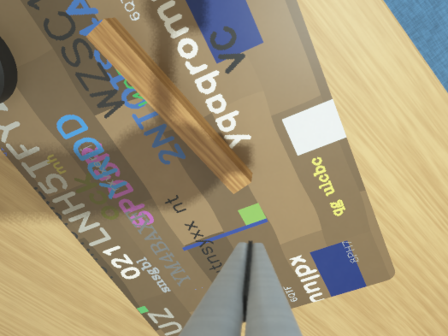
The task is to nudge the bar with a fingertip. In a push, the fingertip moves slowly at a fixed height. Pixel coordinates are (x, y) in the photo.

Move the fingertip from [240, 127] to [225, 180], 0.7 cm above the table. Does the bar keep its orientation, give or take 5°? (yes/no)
no
